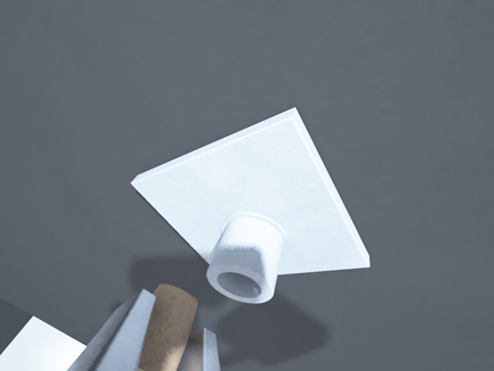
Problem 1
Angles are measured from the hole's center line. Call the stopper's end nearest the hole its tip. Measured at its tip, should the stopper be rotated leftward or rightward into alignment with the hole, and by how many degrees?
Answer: Leftward, 1.6°
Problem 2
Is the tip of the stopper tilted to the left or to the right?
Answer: The tip is tilted to the right.
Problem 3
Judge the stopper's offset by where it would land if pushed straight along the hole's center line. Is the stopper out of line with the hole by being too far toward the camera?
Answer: Yes
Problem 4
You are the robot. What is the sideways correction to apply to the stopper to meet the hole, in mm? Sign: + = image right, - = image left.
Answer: +20 mm
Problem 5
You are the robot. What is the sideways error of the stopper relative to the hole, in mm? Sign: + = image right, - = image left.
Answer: -20 mm
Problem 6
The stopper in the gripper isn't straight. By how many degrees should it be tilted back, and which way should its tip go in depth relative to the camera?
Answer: 5.8°, tip away from the camera
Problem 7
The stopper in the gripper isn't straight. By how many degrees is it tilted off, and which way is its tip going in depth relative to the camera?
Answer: 5.8°, tip toward the camera
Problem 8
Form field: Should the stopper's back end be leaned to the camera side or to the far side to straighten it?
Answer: The back end should be leaned 5.8° to the camera side.
